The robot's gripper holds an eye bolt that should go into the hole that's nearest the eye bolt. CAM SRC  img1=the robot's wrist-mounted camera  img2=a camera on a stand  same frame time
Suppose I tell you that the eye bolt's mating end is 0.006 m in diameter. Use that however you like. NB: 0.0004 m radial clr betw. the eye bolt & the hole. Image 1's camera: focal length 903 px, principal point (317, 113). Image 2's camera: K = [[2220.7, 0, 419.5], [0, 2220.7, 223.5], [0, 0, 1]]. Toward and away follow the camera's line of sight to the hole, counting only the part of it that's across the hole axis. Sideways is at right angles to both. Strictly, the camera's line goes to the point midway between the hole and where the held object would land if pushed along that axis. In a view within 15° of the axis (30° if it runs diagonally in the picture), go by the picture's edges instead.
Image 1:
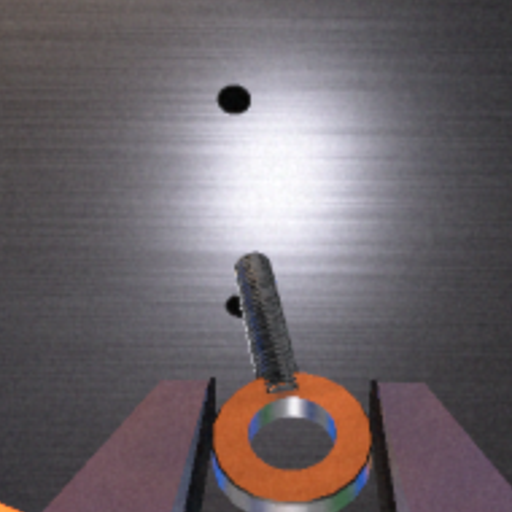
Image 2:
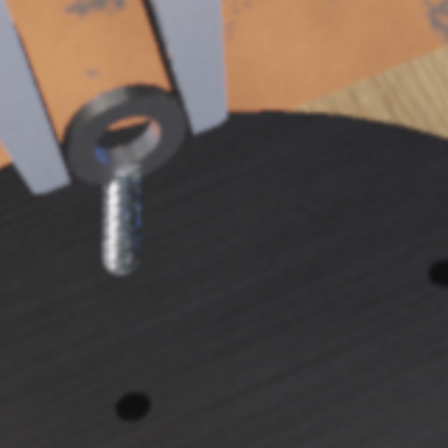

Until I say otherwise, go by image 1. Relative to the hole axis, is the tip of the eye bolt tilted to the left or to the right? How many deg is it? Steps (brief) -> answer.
Tip at (252, 266)
30 mm back along its center line: (286, 418)
If it were straight, that would be at (238, 411)
The difference has a component of 49.4 px to the right
At about 7.82 px/mm, that's 49.4 / 7.82 = 6.3 mm
Its back end leans asin(6.3 / 30) = 12° that way, so its tip points to the left
Final answer: 12° left
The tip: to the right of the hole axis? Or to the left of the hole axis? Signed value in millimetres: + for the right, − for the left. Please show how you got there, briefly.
Tip at (252, 266), hole at (234, 99)
Gap along the axis ≈ 48.5 mm
Pushed straight in, it lands at (266, 120)
Its miss has a component of 34.6 px to the right
Scale that way ≈ 4.95 px/mm
Offset = 34.6 / 4.95 = 7.0 mm
Final answer: +7.0
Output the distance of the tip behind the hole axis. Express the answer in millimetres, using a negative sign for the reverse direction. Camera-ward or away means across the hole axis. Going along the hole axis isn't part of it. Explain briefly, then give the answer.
Image 1: tip at (252, 266), hole at (234, 99)
Image 2: tip at (121, 261), hole at (133, 406)
Let g be the gap along the axis, d the offset away from image 1's camera, and s the offset to the right in image 1
s ≈ 7.0 mm
In image 1 it looks 25.1 mm out along the axis: 0.46 g + 0.89 d - 0.04 s = 25.1
In image 2 it looks 24.1 mm out along the axis: 0.57 g - 0.82 d - 0.07 s = 24.1
Solving: g = 48.3 mm, d = 3.6 mm
Final answer: +3.6
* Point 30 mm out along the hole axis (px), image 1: (220, 178)
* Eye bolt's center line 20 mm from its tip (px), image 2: (122, 188)
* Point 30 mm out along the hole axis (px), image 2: (100, 317)
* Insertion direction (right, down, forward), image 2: [0.10, 0.60, 0.79]
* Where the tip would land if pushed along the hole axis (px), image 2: (172, 411)
